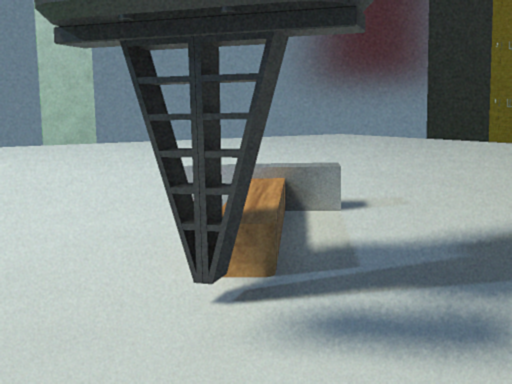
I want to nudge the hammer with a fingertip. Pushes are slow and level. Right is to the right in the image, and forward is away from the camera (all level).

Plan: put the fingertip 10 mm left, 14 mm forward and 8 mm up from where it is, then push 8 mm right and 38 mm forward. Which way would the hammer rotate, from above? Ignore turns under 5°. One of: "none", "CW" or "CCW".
none
